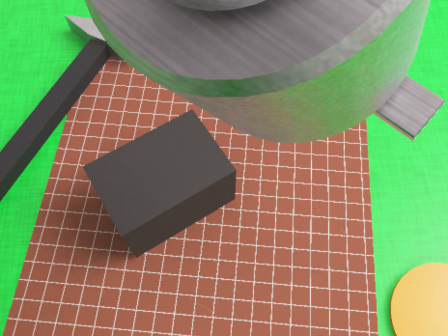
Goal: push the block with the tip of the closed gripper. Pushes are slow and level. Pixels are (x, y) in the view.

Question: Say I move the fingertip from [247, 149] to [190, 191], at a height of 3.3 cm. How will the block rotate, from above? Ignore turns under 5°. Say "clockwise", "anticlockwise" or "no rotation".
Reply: clockwise
